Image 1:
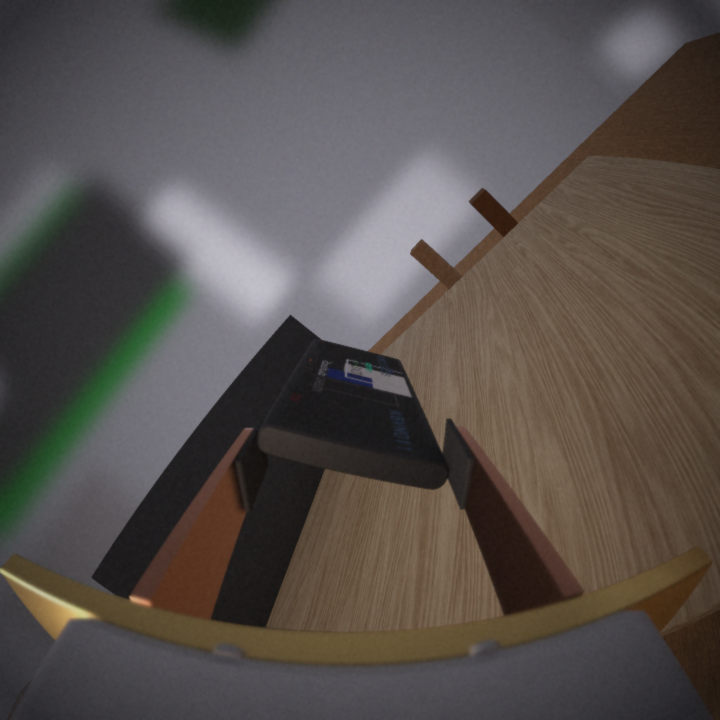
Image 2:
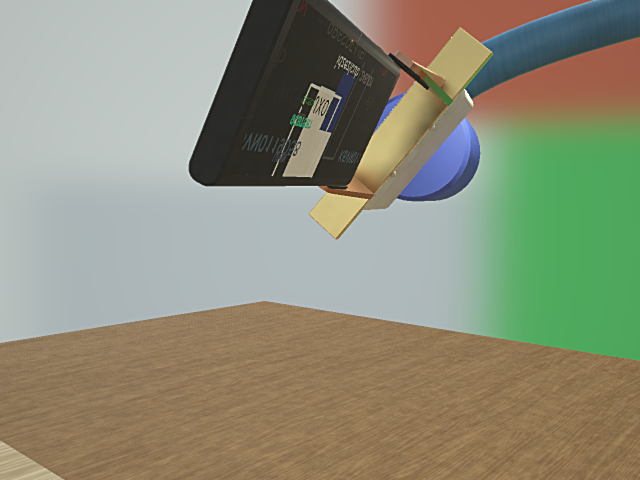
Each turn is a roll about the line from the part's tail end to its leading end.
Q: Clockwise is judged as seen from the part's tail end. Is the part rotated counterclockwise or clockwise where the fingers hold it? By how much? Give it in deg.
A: 15° clockwise
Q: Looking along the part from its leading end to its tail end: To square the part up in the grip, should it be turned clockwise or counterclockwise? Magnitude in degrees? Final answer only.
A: 15° clockwise
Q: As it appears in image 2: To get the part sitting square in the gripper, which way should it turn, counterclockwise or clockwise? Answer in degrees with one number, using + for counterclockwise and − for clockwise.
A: -15
